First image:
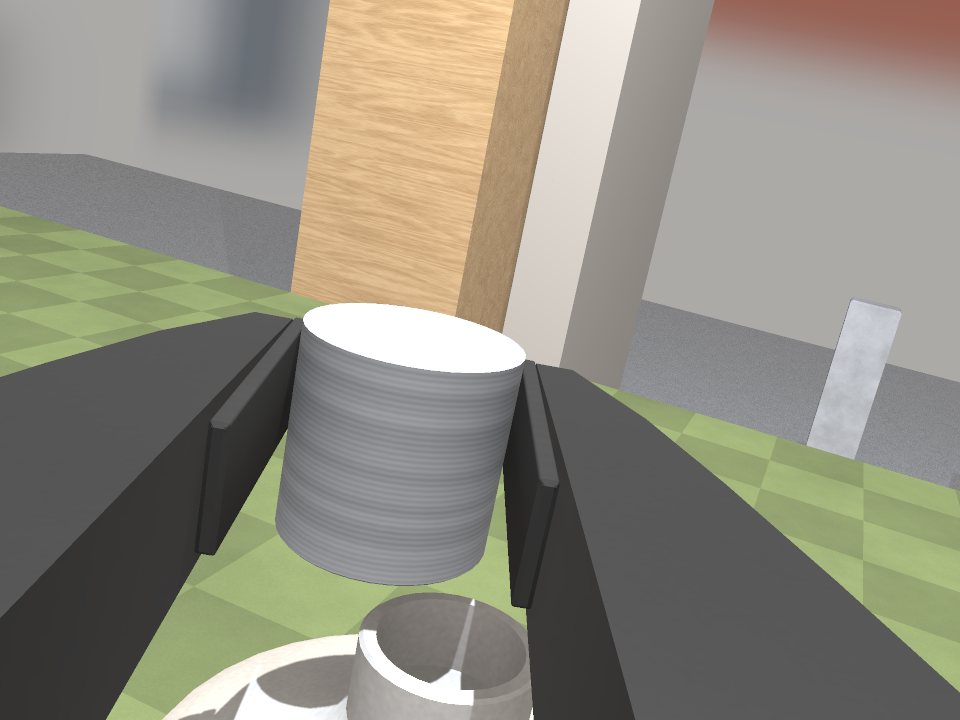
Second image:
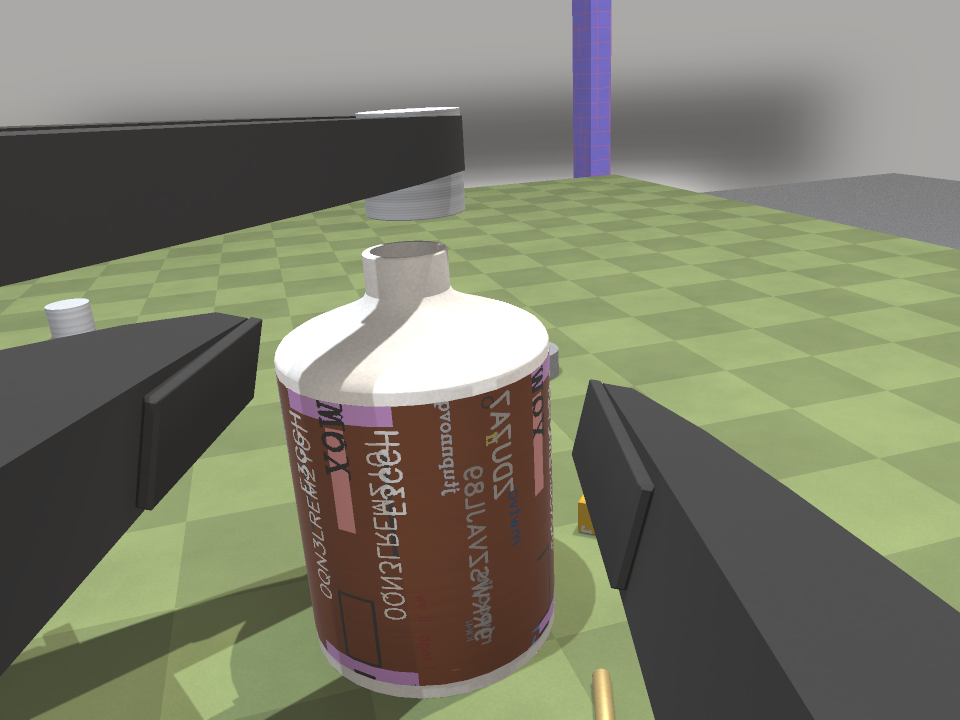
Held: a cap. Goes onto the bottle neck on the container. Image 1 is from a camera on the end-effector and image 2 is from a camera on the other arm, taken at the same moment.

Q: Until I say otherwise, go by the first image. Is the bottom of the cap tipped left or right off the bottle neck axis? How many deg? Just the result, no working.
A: 0°

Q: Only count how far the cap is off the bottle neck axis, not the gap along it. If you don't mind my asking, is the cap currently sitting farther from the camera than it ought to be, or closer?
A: farther

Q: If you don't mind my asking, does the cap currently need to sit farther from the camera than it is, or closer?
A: closer
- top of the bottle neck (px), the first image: (451, 641)
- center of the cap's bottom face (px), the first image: (381, 530)
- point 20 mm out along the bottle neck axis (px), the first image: (485, 478)
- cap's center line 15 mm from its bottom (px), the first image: (401, 415)
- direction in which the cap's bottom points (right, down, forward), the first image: [-0.19, 0.94, 0.27]
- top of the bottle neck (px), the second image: (404, 249)
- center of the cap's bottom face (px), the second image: (415, 212)
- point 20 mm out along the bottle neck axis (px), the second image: (397, 164)
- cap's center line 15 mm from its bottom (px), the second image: (411, 151)
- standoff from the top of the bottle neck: 6.3 mm
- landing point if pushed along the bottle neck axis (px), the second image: (417, 236)
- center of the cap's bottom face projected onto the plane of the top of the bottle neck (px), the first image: (373, 576)

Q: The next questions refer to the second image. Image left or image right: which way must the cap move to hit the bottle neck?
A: Image left

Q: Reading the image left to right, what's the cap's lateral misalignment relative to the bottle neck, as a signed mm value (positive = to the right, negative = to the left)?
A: +3.6 mm
